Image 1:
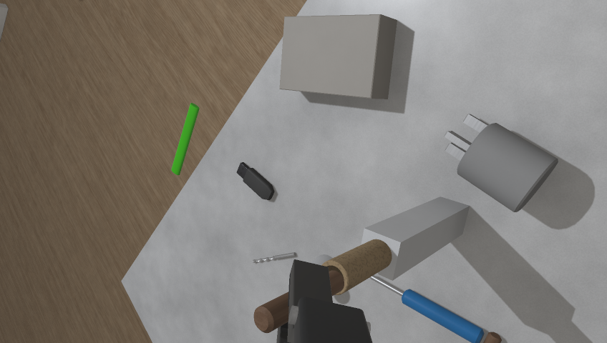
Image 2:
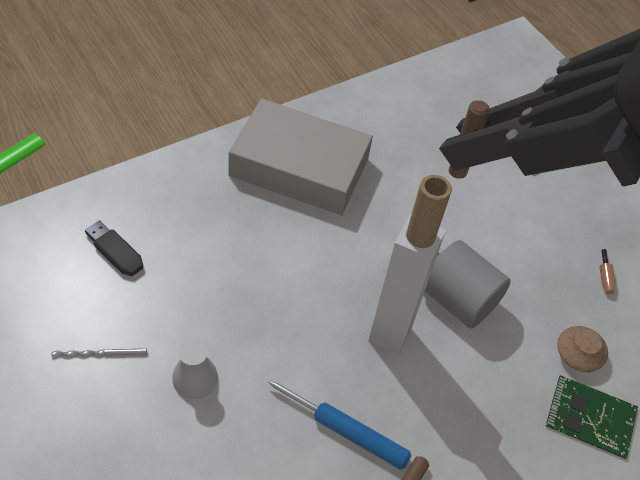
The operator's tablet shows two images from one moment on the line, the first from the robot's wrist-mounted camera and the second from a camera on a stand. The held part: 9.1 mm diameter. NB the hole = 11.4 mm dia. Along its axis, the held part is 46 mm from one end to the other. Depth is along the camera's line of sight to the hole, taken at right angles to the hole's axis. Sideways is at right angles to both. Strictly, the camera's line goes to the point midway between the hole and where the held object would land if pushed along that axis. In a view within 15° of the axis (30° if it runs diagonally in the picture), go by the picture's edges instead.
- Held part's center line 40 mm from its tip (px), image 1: [272, 315]
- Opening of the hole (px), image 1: [332, 278]

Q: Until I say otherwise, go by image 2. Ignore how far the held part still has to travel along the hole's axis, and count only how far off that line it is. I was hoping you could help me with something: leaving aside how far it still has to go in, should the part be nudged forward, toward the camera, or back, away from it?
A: forward

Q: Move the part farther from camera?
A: No
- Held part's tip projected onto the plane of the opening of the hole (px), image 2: [453, 185]
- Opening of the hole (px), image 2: [436, 186]
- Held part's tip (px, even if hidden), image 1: [336, 280]
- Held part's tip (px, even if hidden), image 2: [457, 173]
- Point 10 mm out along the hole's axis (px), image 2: [440, 173]
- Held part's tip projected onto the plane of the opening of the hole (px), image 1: [348, 273]
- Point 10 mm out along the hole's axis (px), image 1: [319, 285]
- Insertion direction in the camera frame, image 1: [0.61, -0.11, 0.78]
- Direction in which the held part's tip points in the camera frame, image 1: [0.61, -0.11, 0.79]
